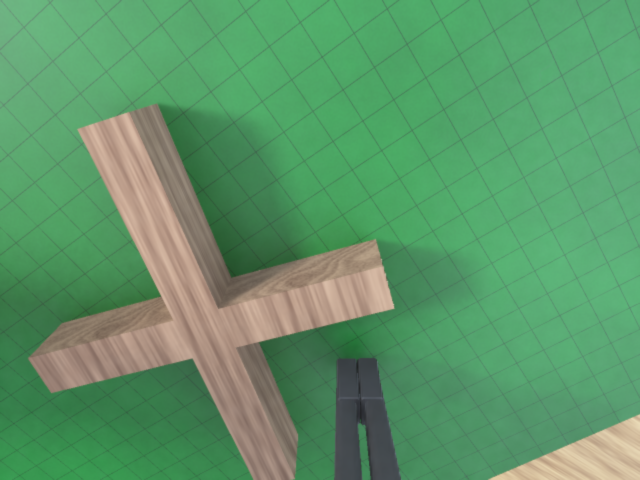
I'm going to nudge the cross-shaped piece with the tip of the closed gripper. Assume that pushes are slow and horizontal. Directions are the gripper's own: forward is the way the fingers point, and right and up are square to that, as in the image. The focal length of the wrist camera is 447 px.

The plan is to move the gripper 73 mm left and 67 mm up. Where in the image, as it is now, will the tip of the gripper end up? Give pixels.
(157, 224)

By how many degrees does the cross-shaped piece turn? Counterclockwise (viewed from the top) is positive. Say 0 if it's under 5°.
39
